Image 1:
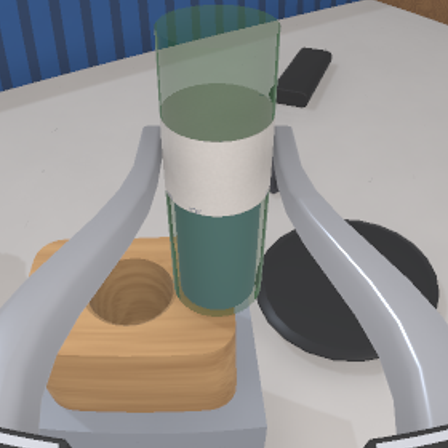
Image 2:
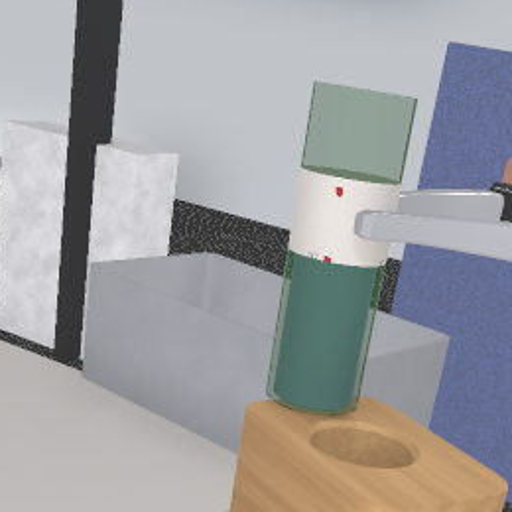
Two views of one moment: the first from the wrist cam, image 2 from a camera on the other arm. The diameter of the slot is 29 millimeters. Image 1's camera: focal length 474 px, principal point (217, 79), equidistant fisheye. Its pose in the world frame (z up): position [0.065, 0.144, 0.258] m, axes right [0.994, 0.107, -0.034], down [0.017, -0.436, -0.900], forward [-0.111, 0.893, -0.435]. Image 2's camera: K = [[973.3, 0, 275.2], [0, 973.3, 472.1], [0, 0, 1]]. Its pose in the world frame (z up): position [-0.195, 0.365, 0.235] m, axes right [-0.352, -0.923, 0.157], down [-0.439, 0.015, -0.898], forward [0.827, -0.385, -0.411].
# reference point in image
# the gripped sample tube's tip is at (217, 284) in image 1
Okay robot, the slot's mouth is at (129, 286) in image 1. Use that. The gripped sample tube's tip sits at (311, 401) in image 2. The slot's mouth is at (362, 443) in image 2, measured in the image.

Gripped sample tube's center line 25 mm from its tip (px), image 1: (217, 230)
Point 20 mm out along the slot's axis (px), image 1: (119, 245)
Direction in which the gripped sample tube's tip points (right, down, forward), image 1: [0.00, 0.89, 0.45]
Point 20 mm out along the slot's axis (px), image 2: (377, 374)
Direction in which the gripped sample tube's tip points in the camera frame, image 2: [-0.15, 0.91, 0.38]
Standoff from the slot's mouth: 1 mm
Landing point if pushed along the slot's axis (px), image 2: (310, 403)
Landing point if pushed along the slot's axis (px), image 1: (217, 285)

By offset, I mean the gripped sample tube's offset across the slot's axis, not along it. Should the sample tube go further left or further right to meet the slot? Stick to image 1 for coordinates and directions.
left

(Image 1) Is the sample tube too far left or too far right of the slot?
right

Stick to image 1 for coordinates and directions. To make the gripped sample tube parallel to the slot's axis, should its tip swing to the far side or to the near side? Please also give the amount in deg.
1 degree to the near side

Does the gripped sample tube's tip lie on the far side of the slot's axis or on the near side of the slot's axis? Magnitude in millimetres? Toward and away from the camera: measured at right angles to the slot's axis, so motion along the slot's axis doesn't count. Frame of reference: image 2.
23 mm to the far side

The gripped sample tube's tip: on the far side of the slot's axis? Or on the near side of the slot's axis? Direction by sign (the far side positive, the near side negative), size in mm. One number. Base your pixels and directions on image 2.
+23

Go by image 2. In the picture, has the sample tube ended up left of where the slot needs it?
Yes

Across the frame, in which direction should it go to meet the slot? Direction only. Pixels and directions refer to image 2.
right

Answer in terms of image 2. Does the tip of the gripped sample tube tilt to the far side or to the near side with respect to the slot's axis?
Near side

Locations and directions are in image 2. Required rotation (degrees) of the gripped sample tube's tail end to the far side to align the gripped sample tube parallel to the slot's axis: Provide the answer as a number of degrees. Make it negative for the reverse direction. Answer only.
-2
